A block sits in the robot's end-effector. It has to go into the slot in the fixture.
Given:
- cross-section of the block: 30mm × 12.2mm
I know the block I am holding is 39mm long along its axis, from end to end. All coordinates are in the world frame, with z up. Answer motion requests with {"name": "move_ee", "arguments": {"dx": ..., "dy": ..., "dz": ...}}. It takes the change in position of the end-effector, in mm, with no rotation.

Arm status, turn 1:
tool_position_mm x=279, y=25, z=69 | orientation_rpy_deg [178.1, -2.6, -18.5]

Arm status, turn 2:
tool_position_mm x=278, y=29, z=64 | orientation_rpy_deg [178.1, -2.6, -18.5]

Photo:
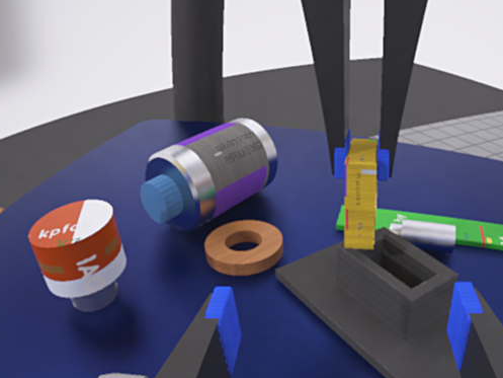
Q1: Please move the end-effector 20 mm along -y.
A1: {"name": "move_ee", "arguments": {"dx": 0, "dy": -20, "dz": 0}}
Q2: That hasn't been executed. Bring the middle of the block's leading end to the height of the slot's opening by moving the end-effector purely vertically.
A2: {"name": "move_ee", "arguments": {"dx": 0, "dy": 0, "dz": -6}}
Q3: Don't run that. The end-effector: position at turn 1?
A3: x=279, y=25, z=69
